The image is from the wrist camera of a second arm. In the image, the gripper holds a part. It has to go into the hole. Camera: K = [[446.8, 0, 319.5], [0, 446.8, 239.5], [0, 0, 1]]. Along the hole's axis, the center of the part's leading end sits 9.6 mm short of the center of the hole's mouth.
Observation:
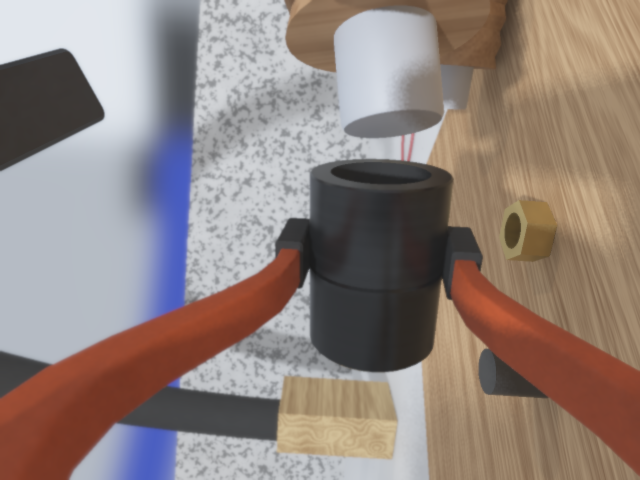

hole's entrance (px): (380, 172)
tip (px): (392, 125)
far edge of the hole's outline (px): (381, 162)
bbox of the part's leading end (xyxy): [344, 109, 441, 138]
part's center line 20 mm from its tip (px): (383, 29)
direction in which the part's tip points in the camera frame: [0.08, 1.00, -0.03]
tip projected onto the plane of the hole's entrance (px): (389, 171)
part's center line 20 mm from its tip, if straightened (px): (399, 16)
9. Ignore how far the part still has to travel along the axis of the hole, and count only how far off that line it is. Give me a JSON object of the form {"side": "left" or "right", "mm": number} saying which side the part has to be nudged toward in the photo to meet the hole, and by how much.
{"side": "left", "mm": 1.8}
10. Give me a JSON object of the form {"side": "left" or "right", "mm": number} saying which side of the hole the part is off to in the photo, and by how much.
{"side": "right", "mm": 1.8}
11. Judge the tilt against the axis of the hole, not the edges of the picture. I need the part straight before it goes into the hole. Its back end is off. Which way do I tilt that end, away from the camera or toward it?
Toward the camera.
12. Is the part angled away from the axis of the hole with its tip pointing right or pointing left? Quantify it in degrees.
right, 8°
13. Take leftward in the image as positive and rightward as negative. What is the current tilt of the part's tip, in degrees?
-8°
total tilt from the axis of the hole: 23°
